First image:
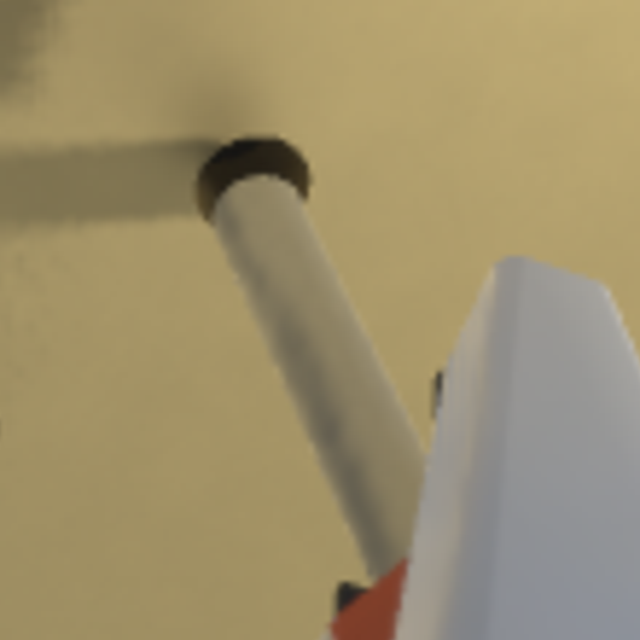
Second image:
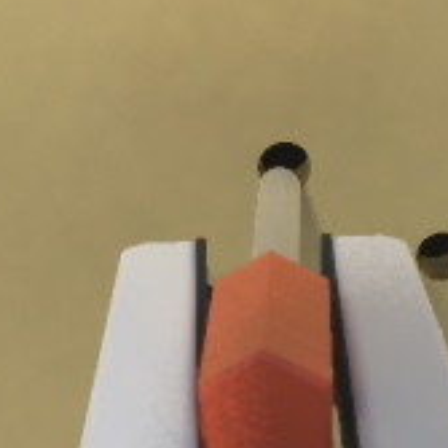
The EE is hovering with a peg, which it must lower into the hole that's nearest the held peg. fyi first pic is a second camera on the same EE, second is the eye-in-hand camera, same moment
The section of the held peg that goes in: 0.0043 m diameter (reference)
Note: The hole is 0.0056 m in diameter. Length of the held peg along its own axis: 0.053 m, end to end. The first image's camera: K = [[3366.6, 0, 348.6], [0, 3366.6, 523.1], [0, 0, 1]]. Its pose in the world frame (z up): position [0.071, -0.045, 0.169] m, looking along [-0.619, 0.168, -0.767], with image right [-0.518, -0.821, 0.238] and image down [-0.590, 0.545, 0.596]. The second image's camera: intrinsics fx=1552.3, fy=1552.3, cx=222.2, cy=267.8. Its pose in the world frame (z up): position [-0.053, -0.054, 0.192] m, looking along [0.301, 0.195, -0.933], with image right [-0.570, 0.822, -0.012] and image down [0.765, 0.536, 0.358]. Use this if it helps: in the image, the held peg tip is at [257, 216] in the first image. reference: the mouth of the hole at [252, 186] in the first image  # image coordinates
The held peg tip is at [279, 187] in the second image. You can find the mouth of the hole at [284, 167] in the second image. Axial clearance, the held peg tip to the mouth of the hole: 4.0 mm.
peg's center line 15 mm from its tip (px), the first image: [339, 389]
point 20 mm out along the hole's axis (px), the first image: [353, 429]
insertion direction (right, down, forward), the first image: [-0.24, -0.60, 0.77]
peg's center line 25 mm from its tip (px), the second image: [274, 275]
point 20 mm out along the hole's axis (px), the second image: [289, 231]
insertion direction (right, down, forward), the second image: [0.01, -0.36, 0.93]
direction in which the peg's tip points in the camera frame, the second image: [0.05, -0.36, 0.93]
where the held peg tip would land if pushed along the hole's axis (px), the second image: [278, 176]
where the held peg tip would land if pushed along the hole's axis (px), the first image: [239, 172]

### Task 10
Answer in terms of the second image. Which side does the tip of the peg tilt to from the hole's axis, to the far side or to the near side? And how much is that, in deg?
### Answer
0.2° to the far side

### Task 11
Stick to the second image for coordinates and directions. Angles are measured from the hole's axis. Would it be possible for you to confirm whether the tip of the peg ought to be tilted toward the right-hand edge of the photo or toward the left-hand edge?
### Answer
It ought to be tilted toward the left-hand edge.

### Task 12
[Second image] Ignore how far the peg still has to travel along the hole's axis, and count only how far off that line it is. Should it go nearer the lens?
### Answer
Yes

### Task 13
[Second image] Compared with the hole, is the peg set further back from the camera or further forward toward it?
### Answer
Further back

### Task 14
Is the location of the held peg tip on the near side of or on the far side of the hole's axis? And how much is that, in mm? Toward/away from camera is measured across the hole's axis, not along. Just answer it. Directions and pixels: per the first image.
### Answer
1 mm to the near side
